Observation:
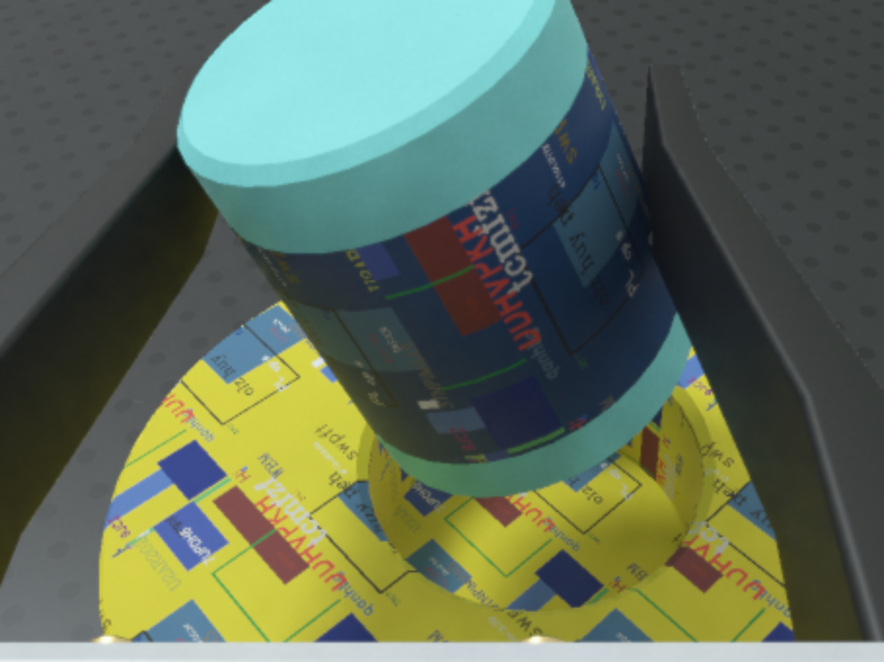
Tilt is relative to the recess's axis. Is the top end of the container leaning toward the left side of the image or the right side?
Left side

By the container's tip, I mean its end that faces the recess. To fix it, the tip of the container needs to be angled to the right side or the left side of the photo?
It needs to be angled to the left side.
